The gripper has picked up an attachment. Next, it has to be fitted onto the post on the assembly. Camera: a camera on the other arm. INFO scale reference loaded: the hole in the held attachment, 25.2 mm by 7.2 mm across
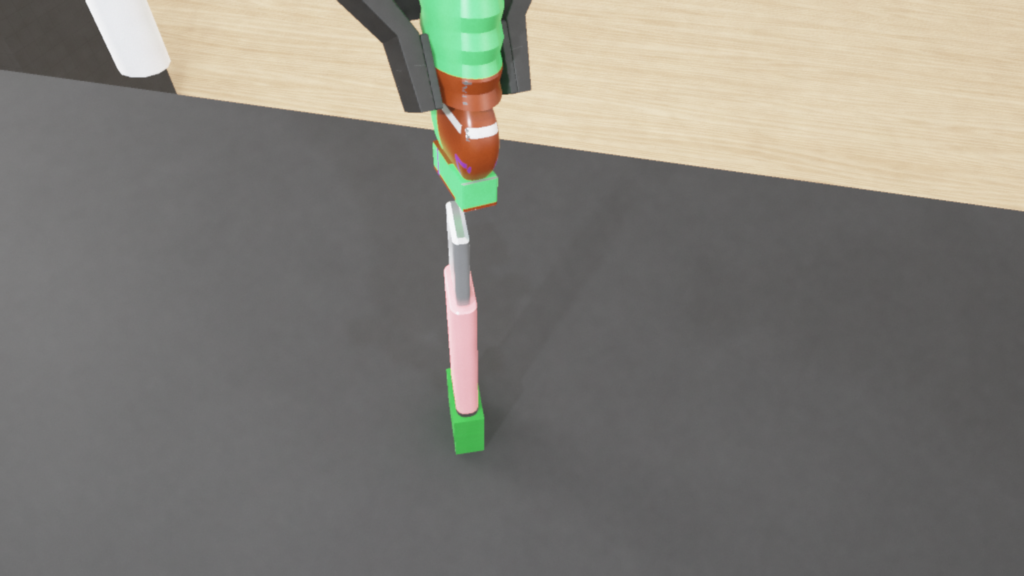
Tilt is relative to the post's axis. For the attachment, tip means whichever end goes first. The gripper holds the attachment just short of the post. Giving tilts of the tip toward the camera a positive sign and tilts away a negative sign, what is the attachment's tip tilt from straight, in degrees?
+5.2°

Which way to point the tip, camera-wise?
Away from the camera.

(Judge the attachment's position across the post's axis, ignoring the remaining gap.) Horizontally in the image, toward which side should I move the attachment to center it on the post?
The left.

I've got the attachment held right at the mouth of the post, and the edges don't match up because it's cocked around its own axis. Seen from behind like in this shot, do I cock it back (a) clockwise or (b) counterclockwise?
a
